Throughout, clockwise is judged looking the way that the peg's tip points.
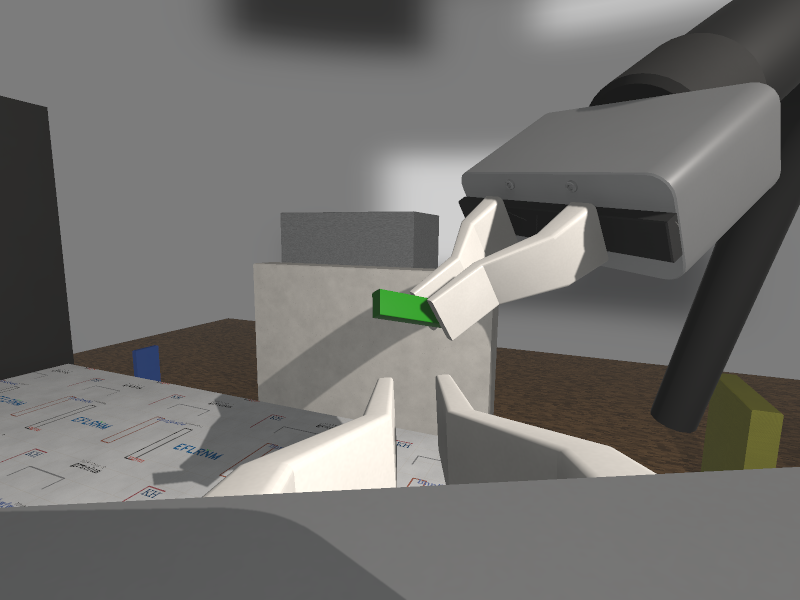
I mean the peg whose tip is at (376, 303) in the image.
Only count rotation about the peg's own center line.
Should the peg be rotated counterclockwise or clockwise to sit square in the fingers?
Counterclockwise
